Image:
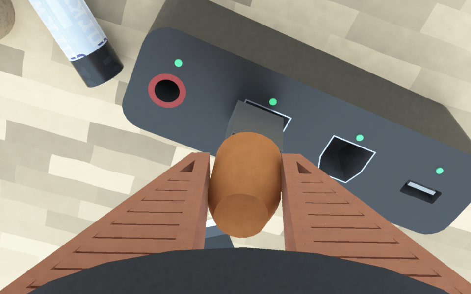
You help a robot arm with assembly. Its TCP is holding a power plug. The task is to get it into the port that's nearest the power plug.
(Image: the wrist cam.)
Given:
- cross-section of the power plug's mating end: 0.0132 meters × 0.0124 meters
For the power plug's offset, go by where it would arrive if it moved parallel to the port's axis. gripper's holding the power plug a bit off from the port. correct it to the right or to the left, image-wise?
to the right
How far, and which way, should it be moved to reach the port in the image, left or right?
1.8 mm right
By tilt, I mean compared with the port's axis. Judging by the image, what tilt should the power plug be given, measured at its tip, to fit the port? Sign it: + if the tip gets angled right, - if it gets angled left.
-3.9°
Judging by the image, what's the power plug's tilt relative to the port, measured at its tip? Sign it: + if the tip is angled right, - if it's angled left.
3.9°
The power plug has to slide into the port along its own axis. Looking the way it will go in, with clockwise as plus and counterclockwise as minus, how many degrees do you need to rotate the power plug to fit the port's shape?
+2.5°
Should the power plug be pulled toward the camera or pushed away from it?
pushed
